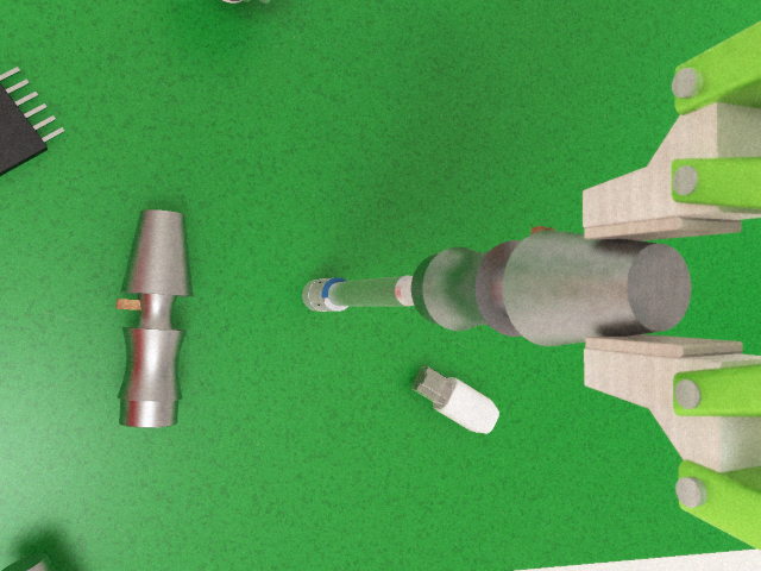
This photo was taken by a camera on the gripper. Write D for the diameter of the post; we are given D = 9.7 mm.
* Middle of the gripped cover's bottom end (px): (442, 289)
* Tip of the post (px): (410, 290)
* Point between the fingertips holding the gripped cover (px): (613, 287)
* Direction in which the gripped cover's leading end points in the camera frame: [-0.43, 0.01, 0.90]
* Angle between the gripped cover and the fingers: 0°
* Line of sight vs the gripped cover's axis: 30°
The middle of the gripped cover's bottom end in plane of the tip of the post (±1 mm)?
No
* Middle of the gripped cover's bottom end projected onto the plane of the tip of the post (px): (404, 290)
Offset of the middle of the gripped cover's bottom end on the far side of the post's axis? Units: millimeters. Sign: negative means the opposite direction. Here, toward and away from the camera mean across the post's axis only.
-2.2
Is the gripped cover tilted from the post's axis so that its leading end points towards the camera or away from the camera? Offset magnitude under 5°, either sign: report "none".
none
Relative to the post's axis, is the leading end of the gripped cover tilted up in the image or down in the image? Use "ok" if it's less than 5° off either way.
ok
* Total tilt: 2°
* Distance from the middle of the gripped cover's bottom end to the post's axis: 2.2 mm
